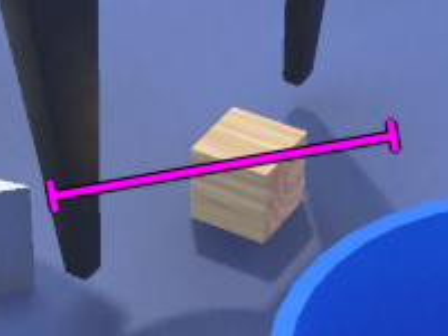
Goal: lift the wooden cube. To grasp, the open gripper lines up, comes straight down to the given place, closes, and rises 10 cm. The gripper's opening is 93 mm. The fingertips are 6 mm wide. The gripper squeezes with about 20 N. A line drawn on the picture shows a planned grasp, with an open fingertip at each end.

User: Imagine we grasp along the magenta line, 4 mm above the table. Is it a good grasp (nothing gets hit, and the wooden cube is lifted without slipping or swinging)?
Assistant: No
